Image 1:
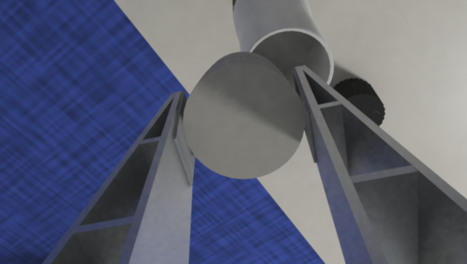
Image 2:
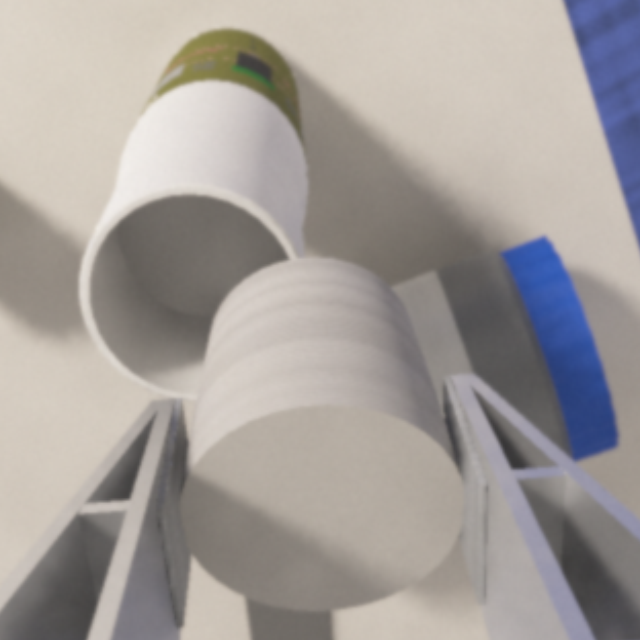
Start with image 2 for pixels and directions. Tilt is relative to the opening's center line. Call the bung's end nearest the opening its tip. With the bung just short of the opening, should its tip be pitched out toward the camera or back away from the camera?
Back away from the camera
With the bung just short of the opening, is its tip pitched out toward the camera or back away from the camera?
Out toward the camera
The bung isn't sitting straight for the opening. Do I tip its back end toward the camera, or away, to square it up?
Toward
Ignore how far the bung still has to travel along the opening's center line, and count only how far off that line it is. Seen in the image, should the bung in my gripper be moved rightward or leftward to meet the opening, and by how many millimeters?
Leftward, 16.1 mm
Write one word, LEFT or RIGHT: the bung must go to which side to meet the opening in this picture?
LEFT
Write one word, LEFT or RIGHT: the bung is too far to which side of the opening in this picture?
RIGHT
